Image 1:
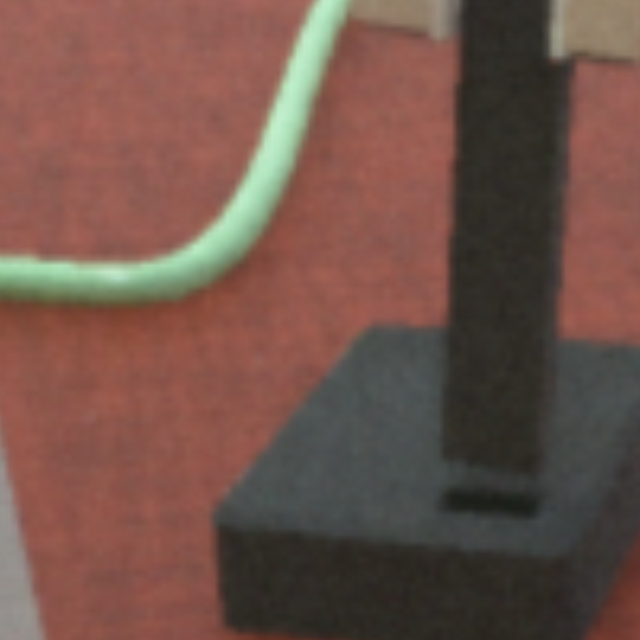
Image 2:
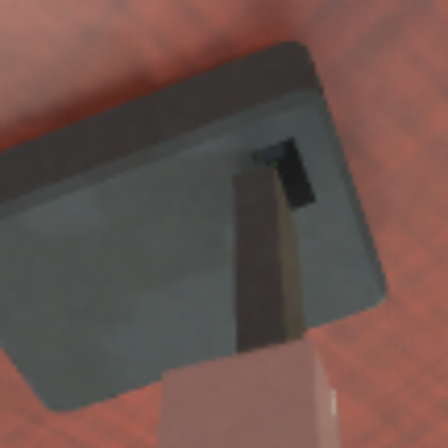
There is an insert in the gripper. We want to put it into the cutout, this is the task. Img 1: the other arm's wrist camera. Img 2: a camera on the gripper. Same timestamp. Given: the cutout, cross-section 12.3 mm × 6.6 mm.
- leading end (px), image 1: (495, 461)
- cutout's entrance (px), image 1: (489, 502)
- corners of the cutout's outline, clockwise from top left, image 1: (447, 486), (546, 496), (533, 519), (432, 509)
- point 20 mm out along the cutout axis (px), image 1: (484, 346)
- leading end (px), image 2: (265, 201)
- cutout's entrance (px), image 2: (284, 178)
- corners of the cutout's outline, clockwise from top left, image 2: (251, 153), (293, 137), (317, 201), (276, 216)
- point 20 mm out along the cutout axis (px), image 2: (306, 260)
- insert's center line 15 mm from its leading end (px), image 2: (268, 262)
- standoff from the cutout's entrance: 3.8 mm
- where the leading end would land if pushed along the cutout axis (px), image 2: (262, 187)
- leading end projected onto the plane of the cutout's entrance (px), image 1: (496, 490)

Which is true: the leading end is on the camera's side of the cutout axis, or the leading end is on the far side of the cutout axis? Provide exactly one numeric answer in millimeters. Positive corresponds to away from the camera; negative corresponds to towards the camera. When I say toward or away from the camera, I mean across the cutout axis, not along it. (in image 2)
0.5

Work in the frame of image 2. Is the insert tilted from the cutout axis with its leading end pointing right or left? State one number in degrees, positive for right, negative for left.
6

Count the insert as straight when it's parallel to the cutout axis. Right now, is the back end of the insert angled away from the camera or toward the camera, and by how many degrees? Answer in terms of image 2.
Toward the camera, 2 degrees

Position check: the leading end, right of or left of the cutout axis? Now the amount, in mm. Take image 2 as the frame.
3.6 mm left

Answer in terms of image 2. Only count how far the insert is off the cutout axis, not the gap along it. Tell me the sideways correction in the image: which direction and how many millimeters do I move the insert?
Right, 3.6 mm
